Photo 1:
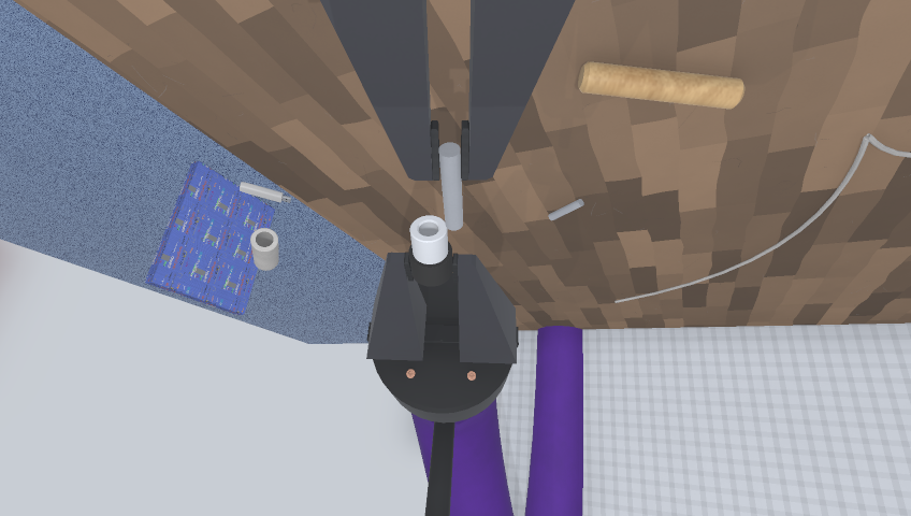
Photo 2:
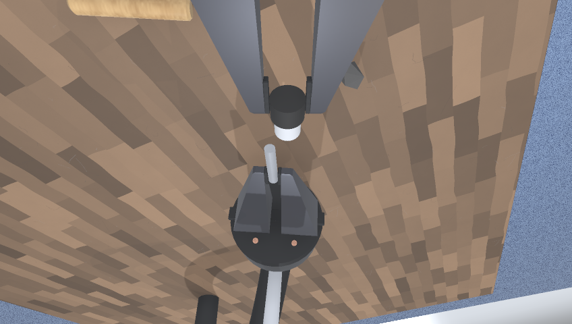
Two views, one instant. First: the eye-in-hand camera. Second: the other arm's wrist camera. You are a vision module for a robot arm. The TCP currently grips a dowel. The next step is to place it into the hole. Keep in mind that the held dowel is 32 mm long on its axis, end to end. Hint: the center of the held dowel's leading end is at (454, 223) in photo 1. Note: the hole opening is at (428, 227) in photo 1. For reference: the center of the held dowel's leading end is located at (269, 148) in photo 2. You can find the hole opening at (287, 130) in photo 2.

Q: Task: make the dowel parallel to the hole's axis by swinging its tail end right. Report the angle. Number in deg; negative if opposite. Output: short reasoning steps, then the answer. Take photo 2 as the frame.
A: Tip at (269, 148)
30 mm back along its center line: (273, 177)
If it were straight, that would be at (272, 174)
The difference has a component of 0.8 px right
At about 1.61 px/mm, that's 0.8 / 1.61 = 0.5 mm
Its tail end leans asin(0.5 / 30) = 1° that way, so its tip points left
So: -1
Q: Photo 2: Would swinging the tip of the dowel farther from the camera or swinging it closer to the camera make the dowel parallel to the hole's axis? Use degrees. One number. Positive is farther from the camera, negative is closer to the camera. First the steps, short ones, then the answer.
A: Tip at (269, 148)
30 mm back along its center line: (273, 177)
If it were straight, that would be at (272, 174)
The difference has a component of 3.9 px closer to the camera
At about 1.44 px/mm, that's 3.9 / 1.44 = 2.7 mm
Its tail end leans asin(2.7 / 30) = 5° that way, so its tip points farther from the camera
So: -5
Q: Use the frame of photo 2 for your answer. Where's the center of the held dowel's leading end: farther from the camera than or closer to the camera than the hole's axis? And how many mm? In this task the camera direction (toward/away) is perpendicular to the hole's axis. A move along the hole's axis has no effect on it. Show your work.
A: Photo 2: tip at (269, 148), hole at (287, 130)
Photo 1: tip at (454, 223), hole at (428, 227)
Let g be the gap along the axis, d the offset away from photo 2's camera, and s the offset to the right in photo 2
s ≈ -9.8 mm
In photo 2 it looks 9.4 mm out along the axis: 0.58 g - 0.81 d - 0.05 s = 9.4
In photo 1 it looks 0.7 mm out along the axis: 0.69 g + 0.71 d + 0.14 s = 0.7
Solving: g = 8.2 mm, d = -5.1 mm
So: 5.1 mm closer
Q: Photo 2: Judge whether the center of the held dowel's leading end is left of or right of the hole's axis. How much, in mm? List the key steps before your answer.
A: Tip at (269, 148), hole at (287, 130)
Gap along the axis ≈ 8.3 mm
Pushed straight in, it lands at (268, 139)
Its miss has a component of 19.2 px left
Scale that way ≈ 1.96 px/mm
Offset = 19.2 / 1.96 = 9.8 mm
So: 9.8 mm left
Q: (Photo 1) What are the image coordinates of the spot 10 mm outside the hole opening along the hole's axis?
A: (426, 207)
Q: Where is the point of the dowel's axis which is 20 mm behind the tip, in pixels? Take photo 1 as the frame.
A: (451, 180)
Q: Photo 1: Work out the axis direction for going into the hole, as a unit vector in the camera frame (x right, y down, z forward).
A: [0.01, 0.64, 0.77]
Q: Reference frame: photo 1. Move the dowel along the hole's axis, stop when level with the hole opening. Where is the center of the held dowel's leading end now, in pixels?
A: (454, 240)
